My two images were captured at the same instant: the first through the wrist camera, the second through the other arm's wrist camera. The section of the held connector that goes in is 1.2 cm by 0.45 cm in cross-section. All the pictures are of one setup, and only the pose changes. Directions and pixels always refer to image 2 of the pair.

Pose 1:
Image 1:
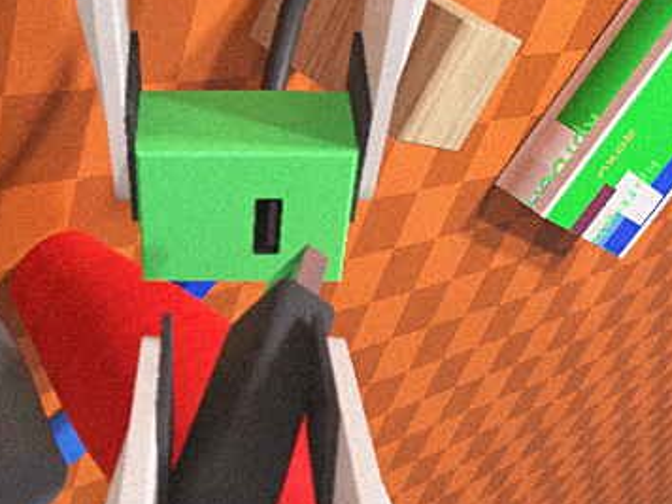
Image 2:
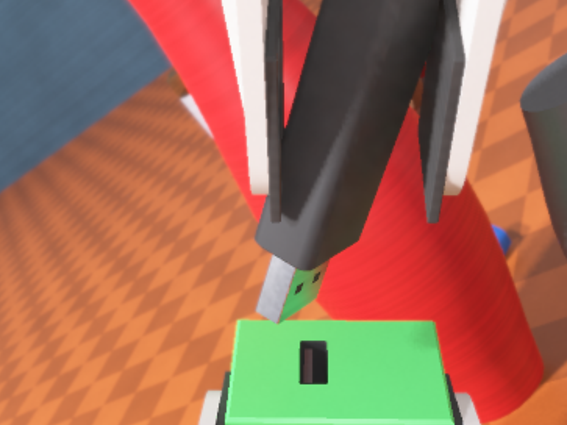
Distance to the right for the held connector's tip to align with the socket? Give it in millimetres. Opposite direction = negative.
+4.5
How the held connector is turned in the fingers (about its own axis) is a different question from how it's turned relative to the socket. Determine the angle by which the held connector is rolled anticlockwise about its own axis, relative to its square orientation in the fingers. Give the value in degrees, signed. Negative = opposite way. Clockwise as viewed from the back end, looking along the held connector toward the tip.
-32
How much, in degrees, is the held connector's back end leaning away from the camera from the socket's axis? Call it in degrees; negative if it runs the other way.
-1
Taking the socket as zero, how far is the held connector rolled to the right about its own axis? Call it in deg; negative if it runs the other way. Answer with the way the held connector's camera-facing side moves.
-32
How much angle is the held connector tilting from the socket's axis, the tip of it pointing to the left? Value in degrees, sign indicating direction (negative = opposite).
+16
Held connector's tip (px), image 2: (286, 305)

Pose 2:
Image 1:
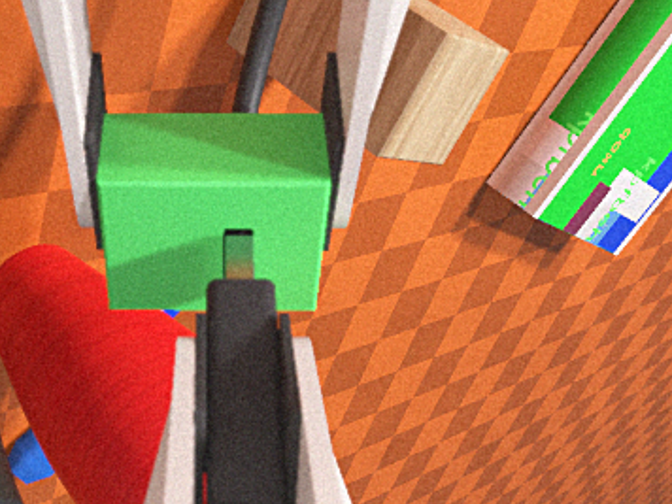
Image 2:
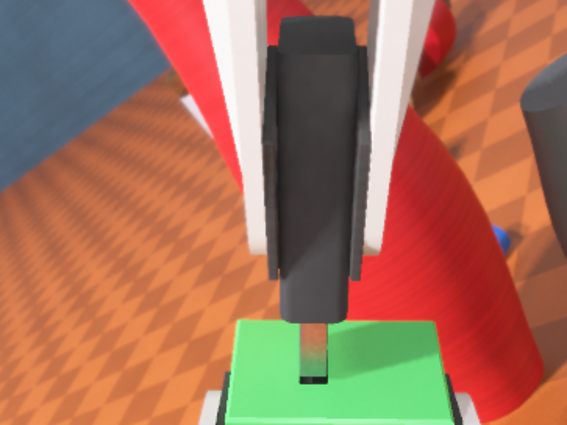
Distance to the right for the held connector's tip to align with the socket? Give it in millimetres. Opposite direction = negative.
+0.1
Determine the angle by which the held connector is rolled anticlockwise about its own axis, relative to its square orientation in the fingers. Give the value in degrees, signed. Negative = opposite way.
0
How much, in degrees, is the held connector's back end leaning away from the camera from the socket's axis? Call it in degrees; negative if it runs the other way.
0
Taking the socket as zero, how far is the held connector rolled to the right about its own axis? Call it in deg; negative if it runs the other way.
0
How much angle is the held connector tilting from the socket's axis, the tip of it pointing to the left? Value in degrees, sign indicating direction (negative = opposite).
0
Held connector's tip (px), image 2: (313, 355)

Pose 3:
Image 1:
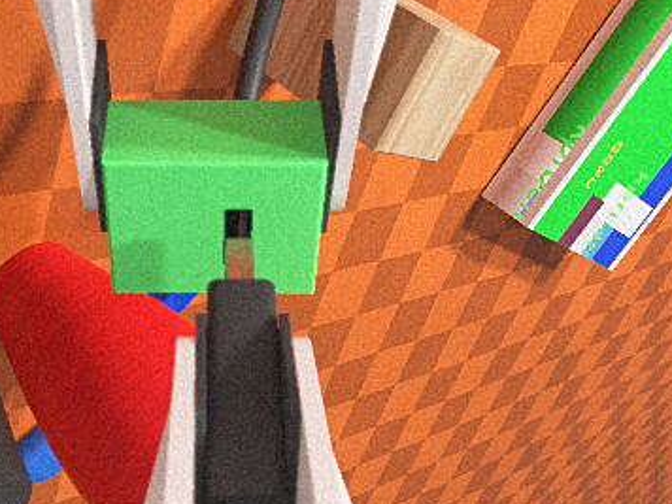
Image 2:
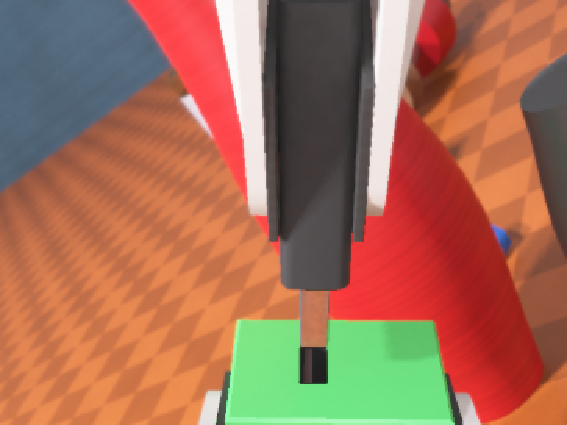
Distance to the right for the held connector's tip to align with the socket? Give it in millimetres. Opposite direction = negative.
0.0
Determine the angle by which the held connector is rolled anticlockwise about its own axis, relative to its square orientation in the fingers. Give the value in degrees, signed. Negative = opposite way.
0
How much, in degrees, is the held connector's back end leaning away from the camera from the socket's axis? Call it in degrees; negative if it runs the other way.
0
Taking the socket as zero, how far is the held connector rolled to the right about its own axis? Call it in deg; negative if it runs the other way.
0
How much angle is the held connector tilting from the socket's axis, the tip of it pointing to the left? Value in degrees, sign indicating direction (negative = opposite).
0
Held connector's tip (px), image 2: (314, 326)

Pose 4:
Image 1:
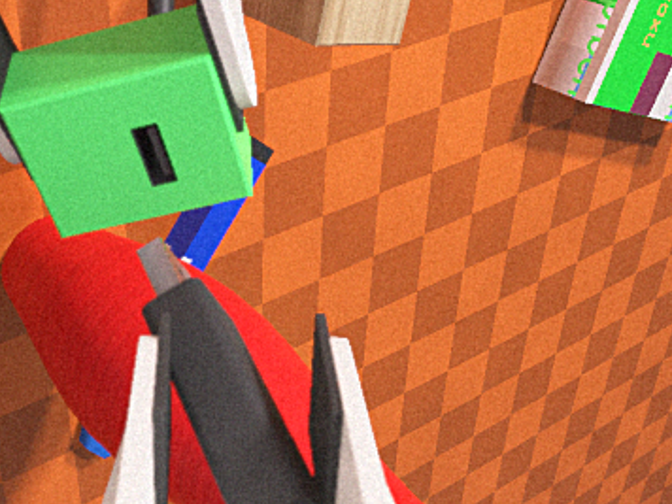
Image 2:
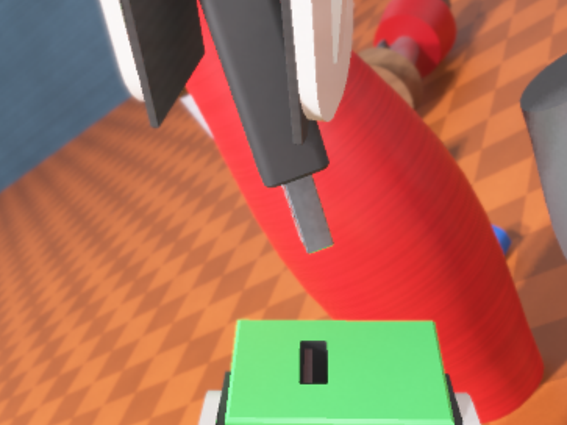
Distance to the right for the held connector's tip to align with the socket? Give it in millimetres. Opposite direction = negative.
-0.1
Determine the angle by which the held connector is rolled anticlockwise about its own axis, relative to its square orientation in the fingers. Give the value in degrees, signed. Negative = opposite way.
+25
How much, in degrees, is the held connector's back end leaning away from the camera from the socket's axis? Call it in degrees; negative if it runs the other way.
+12
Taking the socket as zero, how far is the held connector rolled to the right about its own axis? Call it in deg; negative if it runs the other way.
+10
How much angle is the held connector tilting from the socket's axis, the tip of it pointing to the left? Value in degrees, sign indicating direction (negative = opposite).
-18
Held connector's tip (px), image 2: (316, 240)

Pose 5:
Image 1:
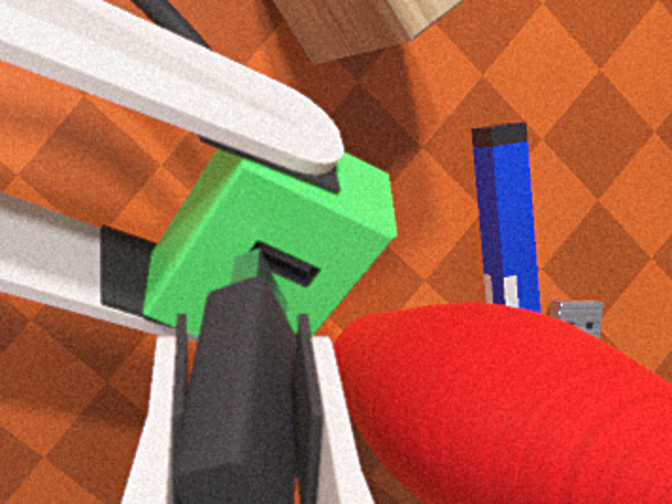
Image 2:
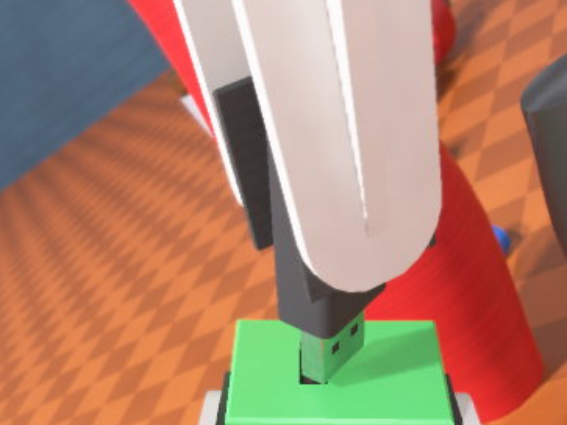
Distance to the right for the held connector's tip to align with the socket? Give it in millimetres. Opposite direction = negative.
-3.4
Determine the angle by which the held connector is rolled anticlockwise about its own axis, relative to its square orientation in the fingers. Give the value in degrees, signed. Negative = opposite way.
+26
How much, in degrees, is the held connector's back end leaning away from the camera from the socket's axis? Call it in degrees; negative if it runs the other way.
-5
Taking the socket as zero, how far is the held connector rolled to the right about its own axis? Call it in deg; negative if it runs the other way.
-36
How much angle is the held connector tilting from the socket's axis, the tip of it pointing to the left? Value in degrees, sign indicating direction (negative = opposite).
-2
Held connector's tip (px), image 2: (333, 360)

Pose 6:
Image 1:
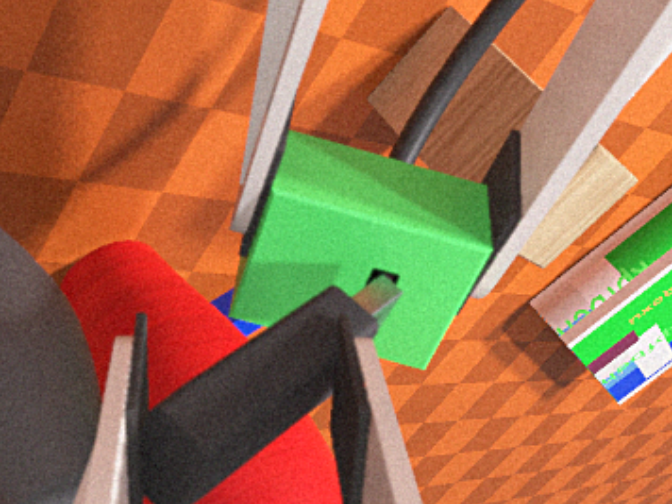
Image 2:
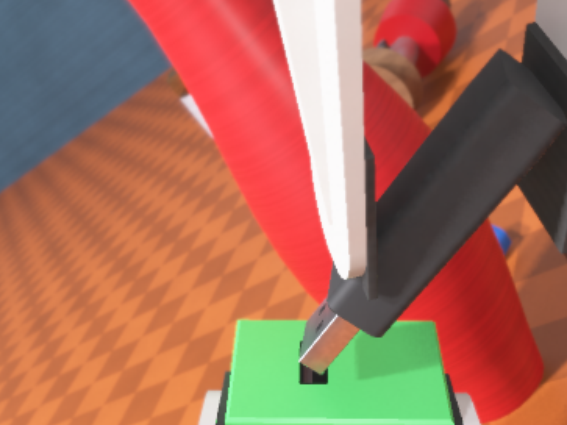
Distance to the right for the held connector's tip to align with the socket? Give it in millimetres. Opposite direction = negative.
+0.1
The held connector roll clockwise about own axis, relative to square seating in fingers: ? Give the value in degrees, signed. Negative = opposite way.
+23
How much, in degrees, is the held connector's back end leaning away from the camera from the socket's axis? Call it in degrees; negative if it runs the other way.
-1
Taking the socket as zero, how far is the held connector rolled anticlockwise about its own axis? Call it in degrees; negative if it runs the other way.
-6
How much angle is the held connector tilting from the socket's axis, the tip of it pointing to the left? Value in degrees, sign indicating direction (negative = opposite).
+33
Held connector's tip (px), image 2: (312, 348)
